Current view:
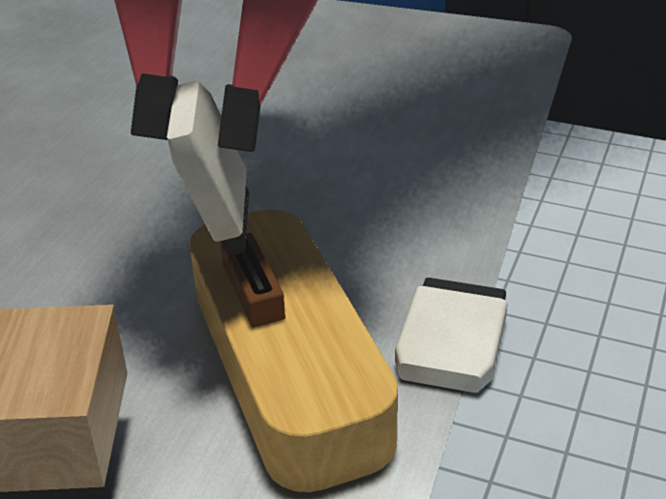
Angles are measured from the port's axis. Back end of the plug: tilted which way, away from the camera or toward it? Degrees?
Toward the camera, 5°
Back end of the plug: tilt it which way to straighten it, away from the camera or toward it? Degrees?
Away from the camera, 5°
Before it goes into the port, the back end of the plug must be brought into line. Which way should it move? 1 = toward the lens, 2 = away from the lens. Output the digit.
2
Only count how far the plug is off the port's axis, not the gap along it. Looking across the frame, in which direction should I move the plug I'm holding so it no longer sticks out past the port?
To the right.
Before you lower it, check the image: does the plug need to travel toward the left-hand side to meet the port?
No
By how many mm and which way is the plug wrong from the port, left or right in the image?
1.9 mm left
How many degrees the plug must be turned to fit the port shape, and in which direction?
20° counterclockwise
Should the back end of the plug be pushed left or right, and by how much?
Right, 16°
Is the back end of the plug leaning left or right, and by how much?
Left, 16°
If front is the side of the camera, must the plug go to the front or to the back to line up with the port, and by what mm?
To the front, 6.7 mm.
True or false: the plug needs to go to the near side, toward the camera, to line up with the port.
True
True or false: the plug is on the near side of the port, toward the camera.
False
